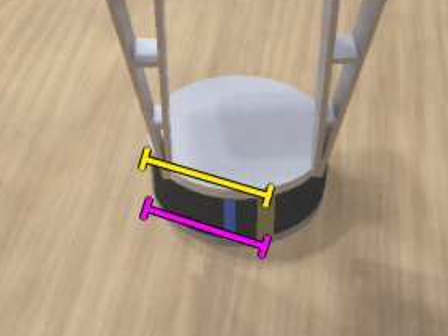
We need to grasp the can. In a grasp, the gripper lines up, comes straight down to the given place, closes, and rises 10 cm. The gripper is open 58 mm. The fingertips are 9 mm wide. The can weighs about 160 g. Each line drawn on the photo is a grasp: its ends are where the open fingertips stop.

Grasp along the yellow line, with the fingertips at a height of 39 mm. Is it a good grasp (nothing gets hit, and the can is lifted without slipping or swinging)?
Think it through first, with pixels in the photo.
Open fingertips: (144, 159) and (268, 195)
Way in: clear.
Between the pads: nothing. They close 4 mm short of it.
Answer: No.
